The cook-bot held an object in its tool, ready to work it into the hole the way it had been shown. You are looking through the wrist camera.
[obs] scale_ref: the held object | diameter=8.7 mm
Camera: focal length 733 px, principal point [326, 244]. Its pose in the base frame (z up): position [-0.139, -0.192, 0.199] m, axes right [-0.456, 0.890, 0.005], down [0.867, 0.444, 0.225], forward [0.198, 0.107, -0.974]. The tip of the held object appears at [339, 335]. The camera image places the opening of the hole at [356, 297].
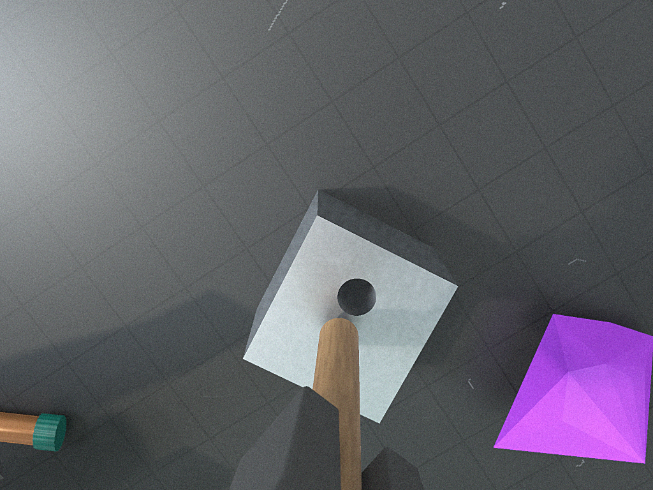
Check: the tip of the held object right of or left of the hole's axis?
left

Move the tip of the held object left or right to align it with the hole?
right

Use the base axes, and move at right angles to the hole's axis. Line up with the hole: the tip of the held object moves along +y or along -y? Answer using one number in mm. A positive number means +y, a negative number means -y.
0

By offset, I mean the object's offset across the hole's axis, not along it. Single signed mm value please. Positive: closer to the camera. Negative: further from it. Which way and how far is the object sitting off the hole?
-7

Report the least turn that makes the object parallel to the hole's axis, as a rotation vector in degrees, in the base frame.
[-2, -1, 0]

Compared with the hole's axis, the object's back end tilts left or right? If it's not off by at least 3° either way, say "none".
none

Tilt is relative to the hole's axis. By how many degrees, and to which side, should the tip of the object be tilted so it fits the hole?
2.3° to the left

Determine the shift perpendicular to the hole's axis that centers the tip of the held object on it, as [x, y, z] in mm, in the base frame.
[-8.3, 0.4, 0.0]

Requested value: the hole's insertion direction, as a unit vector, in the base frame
[0.00, 0.00, -1.00]

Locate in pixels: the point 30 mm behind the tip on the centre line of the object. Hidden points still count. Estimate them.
[335, 392]

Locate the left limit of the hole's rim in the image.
[337, 299]

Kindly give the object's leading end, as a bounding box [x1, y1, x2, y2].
[323, 320, 354, 349]

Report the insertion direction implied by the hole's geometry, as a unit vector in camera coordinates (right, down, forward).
[-0.01, -0.22, 0.97]

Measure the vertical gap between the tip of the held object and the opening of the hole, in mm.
6 mm

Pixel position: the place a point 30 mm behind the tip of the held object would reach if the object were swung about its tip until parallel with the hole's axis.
[342, 391]

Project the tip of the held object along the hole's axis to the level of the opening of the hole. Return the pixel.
[338, 326]
